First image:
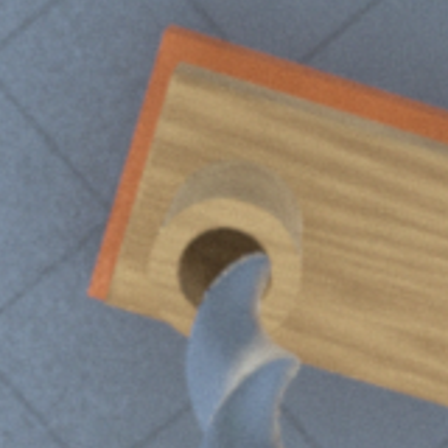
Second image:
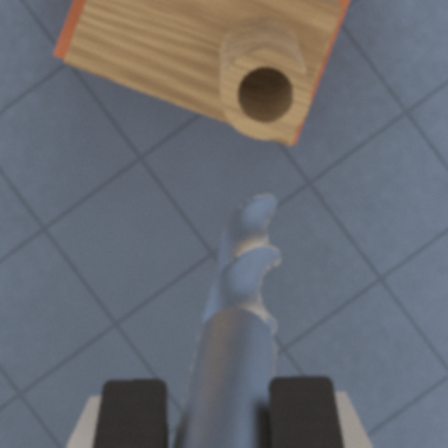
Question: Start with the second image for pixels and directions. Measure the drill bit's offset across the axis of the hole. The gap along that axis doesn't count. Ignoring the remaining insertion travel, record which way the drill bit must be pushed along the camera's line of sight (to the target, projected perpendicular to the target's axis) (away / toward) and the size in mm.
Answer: Toward, 7.7 mm
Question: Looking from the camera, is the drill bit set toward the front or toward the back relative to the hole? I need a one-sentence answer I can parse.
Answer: It is set toward the back.
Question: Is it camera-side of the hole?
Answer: No.
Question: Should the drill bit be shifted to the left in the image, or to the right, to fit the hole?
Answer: It should be shifted to the right.
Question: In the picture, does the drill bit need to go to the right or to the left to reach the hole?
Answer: It needs to go to the right.
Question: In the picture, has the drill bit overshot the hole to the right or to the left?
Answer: It has overshot to the left.
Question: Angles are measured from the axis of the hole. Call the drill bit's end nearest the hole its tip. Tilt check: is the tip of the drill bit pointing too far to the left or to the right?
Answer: right
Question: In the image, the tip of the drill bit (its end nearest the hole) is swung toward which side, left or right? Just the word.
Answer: right
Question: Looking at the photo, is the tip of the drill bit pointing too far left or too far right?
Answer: It's pointing too far right.
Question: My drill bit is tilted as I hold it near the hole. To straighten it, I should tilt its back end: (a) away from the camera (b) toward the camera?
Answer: a
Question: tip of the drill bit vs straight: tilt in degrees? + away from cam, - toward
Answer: +7°
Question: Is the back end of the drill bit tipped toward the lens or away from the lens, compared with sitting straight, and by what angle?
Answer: Toward the lens, 7°
